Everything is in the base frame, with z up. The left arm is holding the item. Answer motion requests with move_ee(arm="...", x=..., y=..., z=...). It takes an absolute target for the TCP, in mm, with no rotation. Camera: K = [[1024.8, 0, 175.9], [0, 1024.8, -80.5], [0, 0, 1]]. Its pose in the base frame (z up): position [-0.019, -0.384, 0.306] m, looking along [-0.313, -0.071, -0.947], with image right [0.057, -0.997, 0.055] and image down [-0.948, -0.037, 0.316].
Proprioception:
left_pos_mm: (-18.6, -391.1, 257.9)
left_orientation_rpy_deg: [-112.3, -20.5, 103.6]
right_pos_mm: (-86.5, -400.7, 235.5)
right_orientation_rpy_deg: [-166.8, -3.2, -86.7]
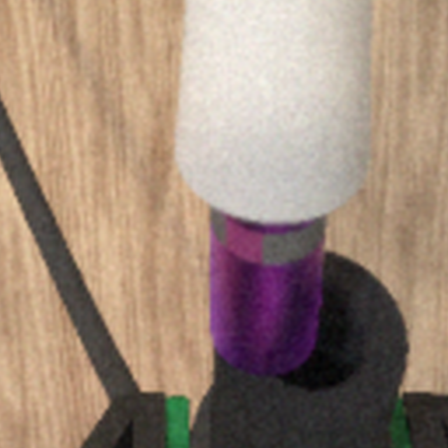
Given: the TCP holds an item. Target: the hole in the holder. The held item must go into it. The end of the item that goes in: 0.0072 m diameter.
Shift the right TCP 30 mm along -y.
move_ee(arm="right", x=-86.5, y=-430.7, z=235.5)

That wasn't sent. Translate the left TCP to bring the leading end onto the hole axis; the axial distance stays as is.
move_ee(arm="left", x=-18.3, y=-394.4, z=257.8)
